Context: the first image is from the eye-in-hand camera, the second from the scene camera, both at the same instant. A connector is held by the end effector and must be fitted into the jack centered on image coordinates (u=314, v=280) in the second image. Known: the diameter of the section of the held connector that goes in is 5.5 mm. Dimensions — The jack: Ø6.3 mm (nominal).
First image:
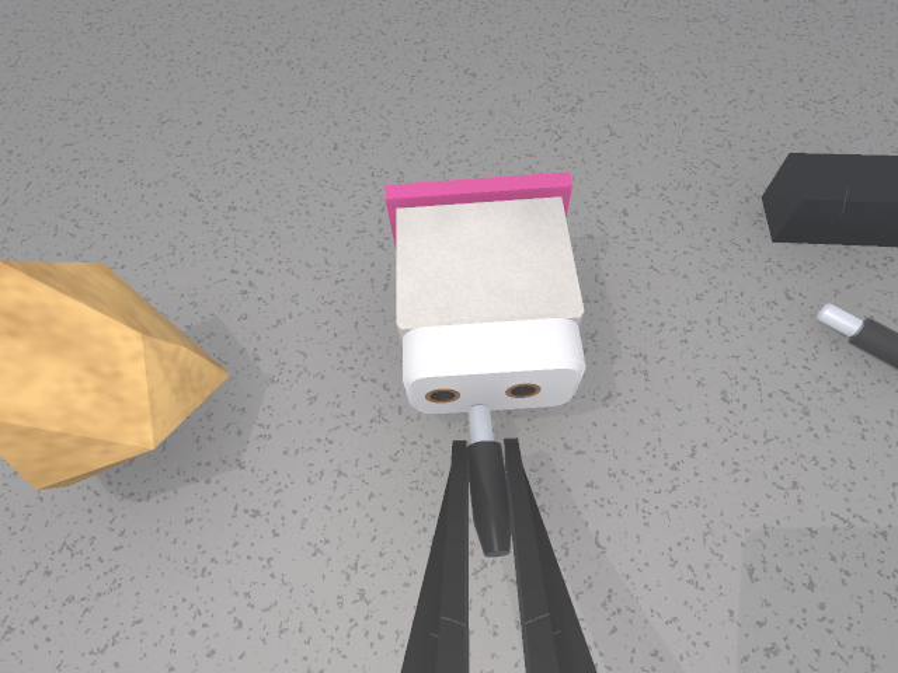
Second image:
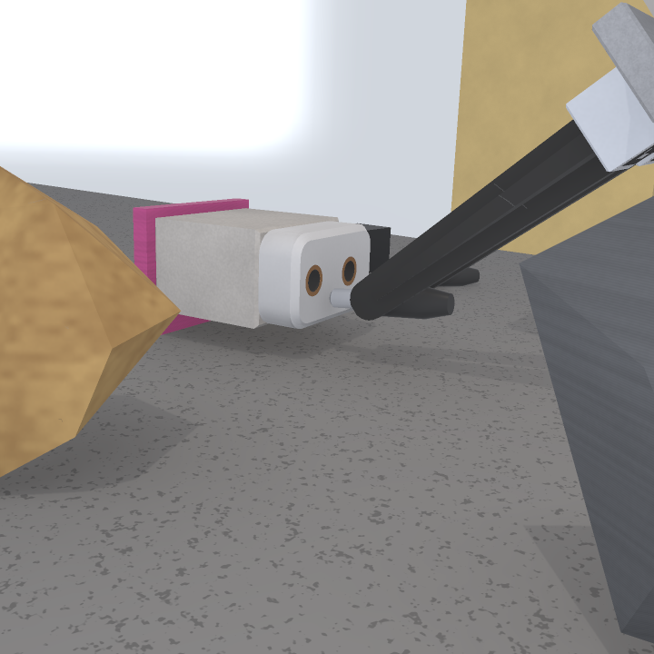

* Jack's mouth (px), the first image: x=442, y=396
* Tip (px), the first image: x=478, y=407
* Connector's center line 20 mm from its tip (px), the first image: x=488, y=484
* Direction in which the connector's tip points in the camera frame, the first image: [-0.08, -0.82, 0.56]
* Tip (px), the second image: x=332, y=297
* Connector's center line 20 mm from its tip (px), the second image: x=397, y=301
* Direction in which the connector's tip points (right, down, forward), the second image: [-0.88, -0.07, 0.48]
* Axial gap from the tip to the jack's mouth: 0.001 m
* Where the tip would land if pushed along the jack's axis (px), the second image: x=329, y=297
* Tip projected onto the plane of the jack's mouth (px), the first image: x=478, y=403

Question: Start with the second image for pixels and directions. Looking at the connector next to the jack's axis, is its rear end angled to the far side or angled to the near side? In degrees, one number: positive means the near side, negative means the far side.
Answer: -1.3

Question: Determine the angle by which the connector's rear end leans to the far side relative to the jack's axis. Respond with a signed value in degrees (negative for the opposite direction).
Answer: +1.3

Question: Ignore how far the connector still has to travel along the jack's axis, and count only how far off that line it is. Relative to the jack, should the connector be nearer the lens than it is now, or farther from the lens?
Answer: Nearer

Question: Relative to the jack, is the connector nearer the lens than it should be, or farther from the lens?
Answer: Farther

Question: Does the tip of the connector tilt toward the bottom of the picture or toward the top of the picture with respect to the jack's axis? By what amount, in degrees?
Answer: 5.1° down

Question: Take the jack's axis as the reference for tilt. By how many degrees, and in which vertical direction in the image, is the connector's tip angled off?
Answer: 5.1° down

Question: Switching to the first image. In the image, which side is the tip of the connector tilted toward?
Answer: Left

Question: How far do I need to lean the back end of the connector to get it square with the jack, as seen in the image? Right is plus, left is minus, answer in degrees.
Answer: -2.3°
